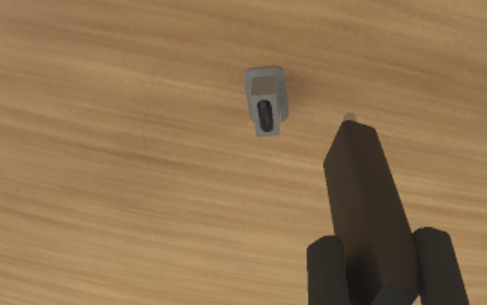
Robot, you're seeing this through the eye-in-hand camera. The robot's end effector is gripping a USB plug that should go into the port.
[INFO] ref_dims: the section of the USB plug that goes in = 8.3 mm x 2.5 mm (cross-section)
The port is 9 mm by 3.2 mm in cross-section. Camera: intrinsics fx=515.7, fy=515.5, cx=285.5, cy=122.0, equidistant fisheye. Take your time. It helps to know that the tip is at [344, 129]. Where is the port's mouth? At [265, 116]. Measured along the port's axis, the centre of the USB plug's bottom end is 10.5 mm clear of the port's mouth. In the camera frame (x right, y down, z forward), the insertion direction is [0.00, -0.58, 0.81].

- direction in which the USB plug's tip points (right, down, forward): [-0.03, -0.49, 0.87]
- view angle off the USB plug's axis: 31°
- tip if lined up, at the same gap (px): [264, 145]
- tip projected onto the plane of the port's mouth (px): [340, 100]
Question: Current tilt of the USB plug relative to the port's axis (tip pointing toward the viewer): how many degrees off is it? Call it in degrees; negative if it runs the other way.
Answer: -6
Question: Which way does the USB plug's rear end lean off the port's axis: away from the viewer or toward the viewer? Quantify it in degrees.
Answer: 6° toward
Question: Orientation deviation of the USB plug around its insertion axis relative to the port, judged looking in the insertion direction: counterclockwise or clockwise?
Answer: clockwise
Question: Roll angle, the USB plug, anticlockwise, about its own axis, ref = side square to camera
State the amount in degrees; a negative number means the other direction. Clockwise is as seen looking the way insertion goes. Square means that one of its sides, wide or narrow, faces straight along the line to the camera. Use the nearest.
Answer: -36
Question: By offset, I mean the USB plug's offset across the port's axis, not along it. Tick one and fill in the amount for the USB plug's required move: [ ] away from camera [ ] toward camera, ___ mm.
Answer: Away from camera, 3.2 mm
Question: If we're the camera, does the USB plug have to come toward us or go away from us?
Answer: away from us
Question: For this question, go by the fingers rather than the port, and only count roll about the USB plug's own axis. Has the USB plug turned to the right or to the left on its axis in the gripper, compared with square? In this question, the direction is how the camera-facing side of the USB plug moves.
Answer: right
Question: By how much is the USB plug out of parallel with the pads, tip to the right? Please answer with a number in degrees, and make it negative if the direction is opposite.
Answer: -2
